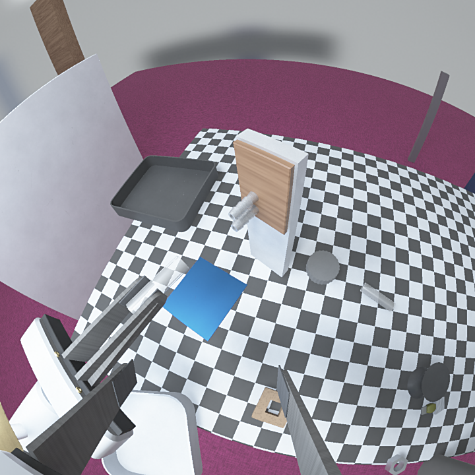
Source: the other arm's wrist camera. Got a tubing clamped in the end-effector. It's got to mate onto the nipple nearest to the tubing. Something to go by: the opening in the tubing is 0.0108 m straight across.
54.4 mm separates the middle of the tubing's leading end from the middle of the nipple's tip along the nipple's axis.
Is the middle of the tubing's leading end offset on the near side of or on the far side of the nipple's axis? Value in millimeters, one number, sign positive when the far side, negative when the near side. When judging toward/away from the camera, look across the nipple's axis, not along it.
-1.5

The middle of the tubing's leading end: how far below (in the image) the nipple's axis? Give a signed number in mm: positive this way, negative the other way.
-0.4

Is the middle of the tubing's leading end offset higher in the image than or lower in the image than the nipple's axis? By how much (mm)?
Higher, 0.4 mm
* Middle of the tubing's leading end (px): (183, 262)
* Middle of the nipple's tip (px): (231, 216)
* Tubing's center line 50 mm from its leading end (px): (136, 307)
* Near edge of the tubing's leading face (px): (183, 261)
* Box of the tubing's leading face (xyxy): [176, 255, 189, 268]
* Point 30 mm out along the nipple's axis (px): (205, 241)
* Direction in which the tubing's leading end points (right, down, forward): [0.67, -0.66, 0.33]
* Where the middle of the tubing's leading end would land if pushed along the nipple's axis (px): (231, 215)
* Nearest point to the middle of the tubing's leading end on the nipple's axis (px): (183, 262)
